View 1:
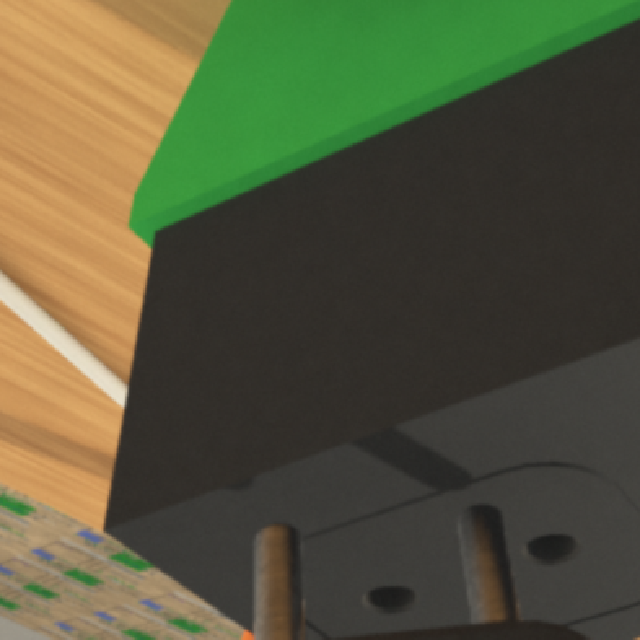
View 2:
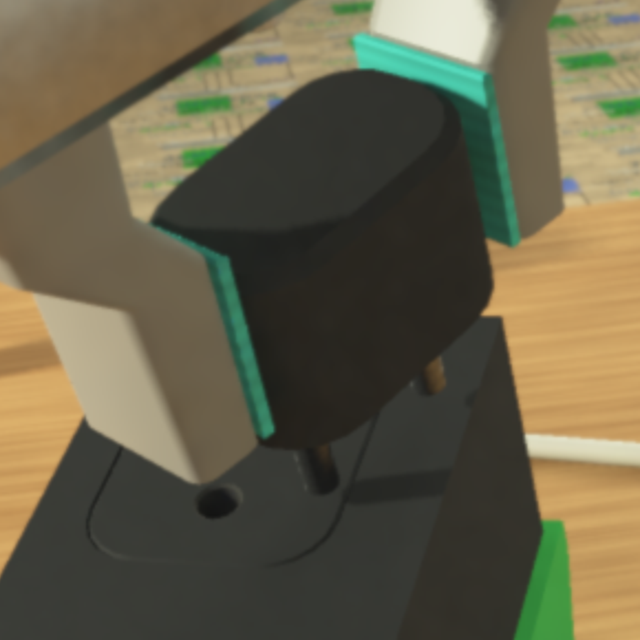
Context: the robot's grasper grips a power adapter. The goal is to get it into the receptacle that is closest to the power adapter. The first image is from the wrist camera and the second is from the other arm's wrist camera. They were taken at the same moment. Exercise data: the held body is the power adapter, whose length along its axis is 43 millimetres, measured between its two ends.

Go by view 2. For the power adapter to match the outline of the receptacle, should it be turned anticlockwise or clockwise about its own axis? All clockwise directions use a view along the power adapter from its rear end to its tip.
Anticlockwise
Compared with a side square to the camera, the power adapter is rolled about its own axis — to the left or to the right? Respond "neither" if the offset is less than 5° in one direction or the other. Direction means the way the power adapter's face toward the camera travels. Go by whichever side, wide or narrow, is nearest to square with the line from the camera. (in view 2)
Right
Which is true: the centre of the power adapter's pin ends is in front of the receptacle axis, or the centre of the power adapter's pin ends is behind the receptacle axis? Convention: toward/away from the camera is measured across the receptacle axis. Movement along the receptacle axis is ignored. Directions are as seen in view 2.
In front
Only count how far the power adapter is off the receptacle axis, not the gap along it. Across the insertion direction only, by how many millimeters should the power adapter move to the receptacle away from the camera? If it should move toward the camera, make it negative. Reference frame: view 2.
+7.7 mm
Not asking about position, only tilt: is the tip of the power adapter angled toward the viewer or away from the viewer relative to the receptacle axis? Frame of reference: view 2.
Away
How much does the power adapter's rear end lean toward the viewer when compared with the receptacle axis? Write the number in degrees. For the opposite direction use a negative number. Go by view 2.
5
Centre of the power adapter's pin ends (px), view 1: (379, 523)
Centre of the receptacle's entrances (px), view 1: (469, 575)
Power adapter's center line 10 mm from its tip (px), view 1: (388, 626)
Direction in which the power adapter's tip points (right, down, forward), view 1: [-0.10, -0.59, 0.80]
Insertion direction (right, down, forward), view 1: [-0.04, -0.63, 0.77]
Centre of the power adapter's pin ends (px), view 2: (377, 434)
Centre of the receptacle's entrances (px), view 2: (241, 446)
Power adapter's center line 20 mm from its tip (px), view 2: (343, 316)
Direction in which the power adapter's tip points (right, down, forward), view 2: [0.19, 0.72, 0.67]
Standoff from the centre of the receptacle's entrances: 2.6 mm
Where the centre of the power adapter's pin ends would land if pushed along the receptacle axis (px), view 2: (381, 450)
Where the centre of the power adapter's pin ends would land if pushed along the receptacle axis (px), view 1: (379, 498)
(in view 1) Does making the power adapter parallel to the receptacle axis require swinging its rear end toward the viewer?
No
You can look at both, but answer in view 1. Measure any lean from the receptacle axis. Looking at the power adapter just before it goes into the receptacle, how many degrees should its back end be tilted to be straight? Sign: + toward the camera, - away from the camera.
-3°
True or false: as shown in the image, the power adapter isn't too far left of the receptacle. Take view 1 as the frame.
False
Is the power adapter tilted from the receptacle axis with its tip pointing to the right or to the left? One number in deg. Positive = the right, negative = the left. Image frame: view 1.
-4
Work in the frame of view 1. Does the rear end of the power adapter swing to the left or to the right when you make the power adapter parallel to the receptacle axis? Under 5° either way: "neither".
neither
